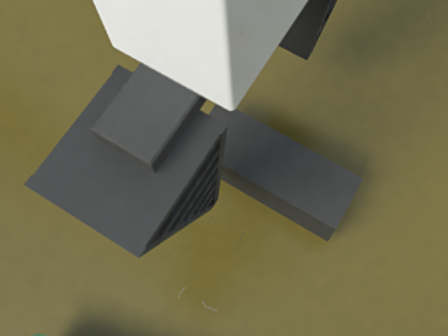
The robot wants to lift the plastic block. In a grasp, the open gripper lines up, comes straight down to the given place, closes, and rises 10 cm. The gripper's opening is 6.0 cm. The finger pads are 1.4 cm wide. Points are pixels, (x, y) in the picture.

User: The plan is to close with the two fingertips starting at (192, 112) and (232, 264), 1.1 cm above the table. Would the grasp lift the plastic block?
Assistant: No
